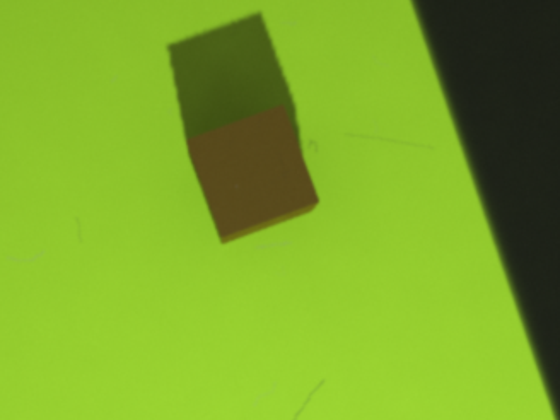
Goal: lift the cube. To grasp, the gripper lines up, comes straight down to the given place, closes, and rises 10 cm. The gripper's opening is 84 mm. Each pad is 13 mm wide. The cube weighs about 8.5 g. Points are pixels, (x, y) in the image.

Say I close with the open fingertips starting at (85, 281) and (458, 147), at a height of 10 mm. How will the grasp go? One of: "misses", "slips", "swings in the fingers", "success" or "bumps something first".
success
